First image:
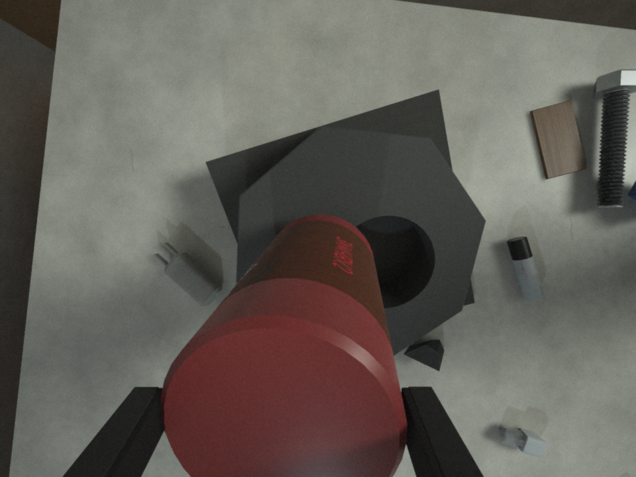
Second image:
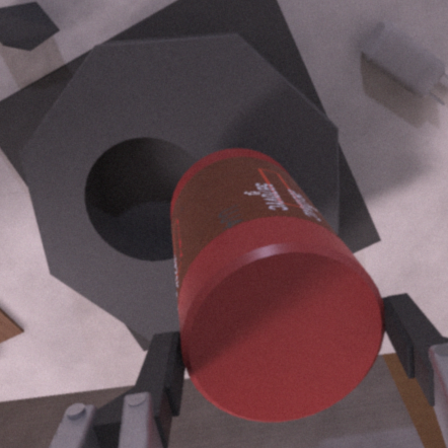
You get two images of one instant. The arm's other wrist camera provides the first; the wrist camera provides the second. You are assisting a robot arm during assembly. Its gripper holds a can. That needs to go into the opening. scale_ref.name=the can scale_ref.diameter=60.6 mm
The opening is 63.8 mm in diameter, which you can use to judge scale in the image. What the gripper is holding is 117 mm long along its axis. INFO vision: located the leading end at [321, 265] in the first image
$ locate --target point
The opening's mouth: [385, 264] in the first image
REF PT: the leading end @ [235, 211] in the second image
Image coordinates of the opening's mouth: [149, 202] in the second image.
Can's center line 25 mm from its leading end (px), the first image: [316, 282]
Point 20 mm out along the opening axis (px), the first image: [392, 276]
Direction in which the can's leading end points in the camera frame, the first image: [0.10, -0.27, 0.96]
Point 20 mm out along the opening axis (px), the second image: [144, 215]
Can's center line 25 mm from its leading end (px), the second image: [243, 230]
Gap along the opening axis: 18.1 mm
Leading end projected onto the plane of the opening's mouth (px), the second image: [235, 200]
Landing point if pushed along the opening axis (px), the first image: [320, 254]
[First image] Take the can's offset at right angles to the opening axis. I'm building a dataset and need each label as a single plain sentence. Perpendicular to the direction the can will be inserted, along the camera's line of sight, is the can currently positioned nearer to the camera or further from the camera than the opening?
It is positioned nearer to the camera.
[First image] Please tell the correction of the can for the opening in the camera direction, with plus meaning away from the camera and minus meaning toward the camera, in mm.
+20.4 mm
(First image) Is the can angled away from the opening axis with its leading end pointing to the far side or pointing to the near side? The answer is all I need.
Far side
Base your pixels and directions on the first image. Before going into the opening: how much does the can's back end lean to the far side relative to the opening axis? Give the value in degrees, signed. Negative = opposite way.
-4.0
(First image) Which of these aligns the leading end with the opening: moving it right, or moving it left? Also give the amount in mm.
37.1 mm right
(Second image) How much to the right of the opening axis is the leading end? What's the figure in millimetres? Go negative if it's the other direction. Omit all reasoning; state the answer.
41.0
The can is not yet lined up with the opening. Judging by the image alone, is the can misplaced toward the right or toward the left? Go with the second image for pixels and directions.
Toward the right
